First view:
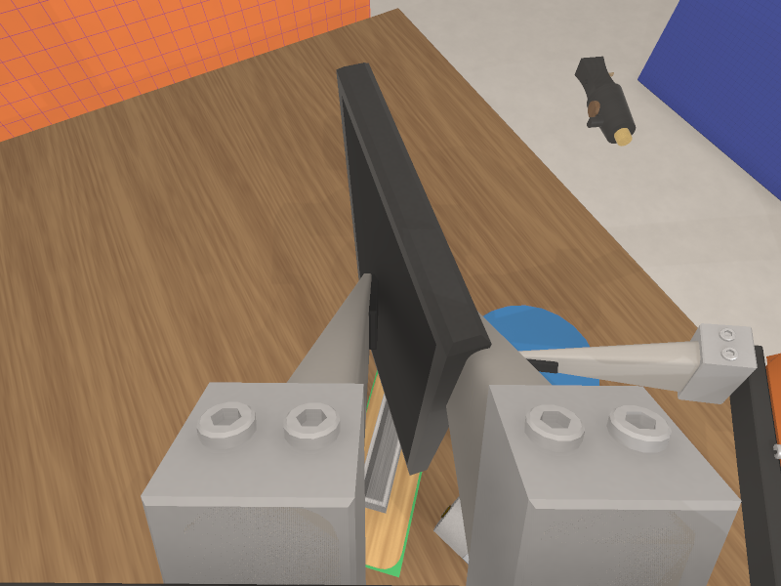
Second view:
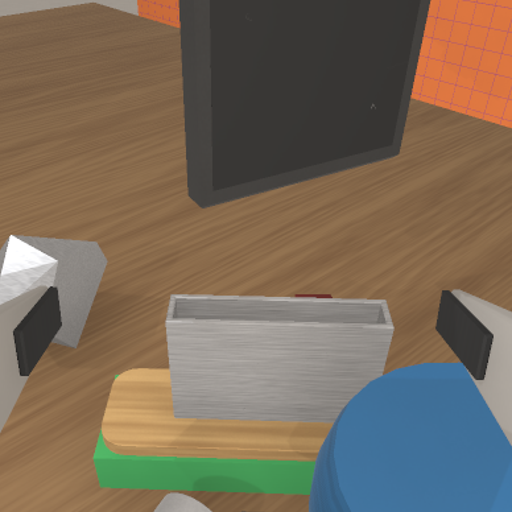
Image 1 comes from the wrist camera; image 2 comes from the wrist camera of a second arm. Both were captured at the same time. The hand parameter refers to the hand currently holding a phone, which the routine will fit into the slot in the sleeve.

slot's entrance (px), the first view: (389, 426)
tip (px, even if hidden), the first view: (393, 394)
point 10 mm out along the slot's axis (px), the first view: (390, 422)
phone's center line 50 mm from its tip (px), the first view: (394, 352)
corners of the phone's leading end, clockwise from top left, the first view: (367, 330), (376, 327), (422, 468), (411, 471)
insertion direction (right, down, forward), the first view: [0.00, 0.46, 0.89]
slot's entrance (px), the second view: (278, 309)
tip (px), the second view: (300, 178)
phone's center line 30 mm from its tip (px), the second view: (310, 66)
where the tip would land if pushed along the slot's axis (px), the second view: (288, 310)
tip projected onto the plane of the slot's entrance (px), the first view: (392, 420)
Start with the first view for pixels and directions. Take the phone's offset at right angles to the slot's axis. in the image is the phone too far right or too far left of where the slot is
too far right
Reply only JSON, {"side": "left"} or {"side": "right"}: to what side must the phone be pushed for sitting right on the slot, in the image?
{"side": "left"}
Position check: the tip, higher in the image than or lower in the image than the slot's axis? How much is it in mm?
higher, 3.0 mm
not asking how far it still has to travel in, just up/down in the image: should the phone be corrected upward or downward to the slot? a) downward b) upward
a
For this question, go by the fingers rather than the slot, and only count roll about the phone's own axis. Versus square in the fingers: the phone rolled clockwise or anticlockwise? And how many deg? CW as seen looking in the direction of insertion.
anticlockwise, 17°
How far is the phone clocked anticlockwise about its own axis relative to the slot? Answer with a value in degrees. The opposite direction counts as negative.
32
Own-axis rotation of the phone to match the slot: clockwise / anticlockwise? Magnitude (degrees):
clockwise, 32°
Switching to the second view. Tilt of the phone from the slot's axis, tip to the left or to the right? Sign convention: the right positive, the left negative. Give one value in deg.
0
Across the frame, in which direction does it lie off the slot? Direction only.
right
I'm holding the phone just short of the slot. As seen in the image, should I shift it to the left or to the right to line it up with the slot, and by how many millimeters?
To the left, 3.2 mm
